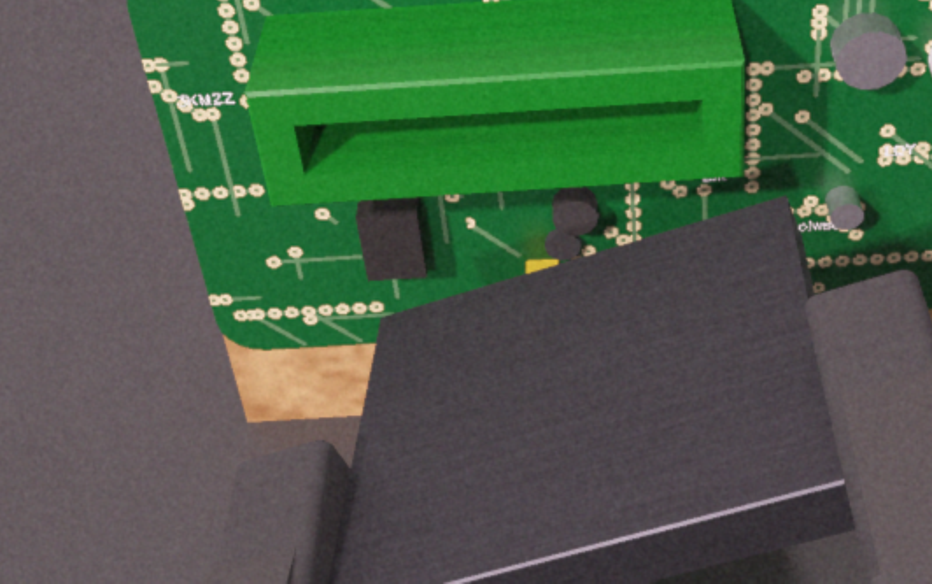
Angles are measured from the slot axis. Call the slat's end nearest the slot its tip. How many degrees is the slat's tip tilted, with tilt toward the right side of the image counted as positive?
2°
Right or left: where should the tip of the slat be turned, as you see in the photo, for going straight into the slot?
left
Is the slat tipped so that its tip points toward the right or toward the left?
Its tip points toward the right.
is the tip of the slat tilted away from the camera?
yes
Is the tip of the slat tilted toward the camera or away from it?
away
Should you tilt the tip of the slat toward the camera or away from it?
toward
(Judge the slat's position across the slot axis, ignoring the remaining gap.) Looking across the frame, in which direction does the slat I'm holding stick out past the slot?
To the right.
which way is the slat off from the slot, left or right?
right
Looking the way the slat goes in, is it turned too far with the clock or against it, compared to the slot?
Against it
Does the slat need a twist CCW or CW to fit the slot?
It needs an 18° twist CW.
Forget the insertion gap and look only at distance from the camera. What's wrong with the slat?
Too far from the camera.
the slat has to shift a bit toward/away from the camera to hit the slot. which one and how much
toward, 3.0 mm
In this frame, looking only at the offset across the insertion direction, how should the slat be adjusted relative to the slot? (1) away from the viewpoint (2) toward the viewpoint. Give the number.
2
